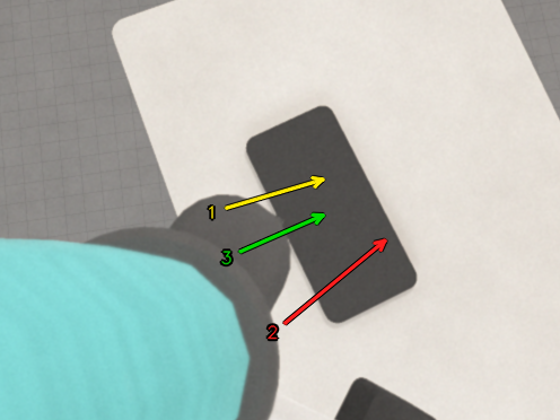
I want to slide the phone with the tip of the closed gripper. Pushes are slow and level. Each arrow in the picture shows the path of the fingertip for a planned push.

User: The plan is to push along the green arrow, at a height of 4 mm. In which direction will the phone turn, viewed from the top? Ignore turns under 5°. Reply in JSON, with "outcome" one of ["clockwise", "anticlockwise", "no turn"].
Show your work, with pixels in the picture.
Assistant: The push goes from (240, 251) to (322, 215).
In the picture, it goes mostly right.
The center of mass is at (329, 211).
The push's line passes through the center of mass.
Pushing right, through the center of mass, slides it with almost no turn.
Answer: {"outcome": "no turn"}
